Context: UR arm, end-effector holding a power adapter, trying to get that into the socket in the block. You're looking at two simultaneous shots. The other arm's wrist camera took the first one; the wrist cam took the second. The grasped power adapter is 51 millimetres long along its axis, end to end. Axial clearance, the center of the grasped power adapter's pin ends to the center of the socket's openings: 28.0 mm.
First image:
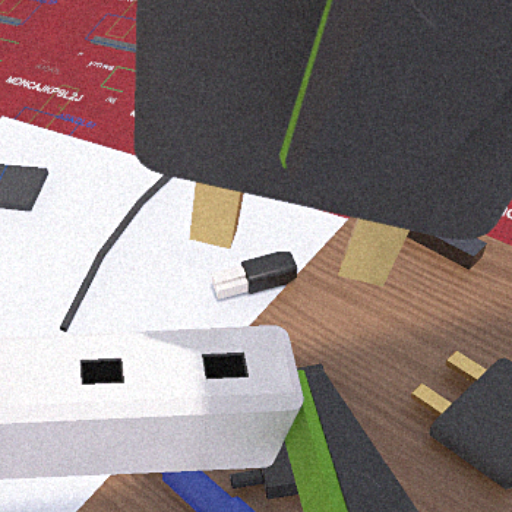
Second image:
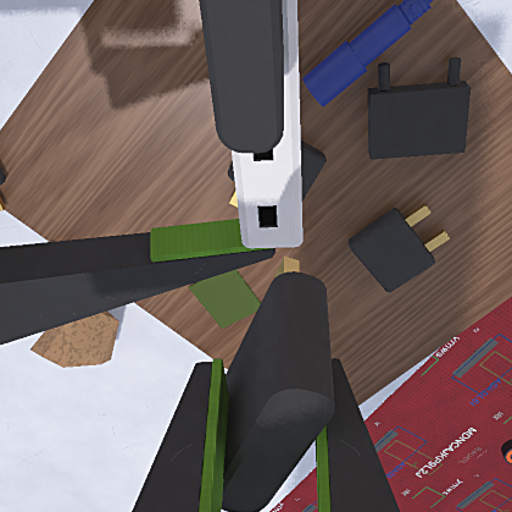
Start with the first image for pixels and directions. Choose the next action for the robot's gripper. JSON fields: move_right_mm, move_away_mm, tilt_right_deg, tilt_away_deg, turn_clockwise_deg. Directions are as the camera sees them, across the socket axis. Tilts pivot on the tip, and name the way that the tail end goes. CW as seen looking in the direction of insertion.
{"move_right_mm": -14.3, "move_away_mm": -6.4, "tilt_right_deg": 2, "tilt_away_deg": 1, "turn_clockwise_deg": -24}

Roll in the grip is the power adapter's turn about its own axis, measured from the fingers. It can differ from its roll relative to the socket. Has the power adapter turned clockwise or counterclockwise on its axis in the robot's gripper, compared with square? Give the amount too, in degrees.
Clockwise, 23.8°
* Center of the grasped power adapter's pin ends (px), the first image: (285, 254)
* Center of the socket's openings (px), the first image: (163, 368)
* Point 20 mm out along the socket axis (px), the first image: (175, 299)
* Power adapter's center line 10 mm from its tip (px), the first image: (299, 205)
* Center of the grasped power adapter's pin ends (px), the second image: (271, 297)
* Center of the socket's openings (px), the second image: (265, 184)
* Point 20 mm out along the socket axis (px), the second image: (263, 230)
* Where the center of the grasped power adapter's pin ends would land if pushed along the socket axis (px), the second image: (272, 229)
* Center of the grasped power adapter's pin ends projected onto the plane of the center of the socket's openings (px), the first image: (249, 358)
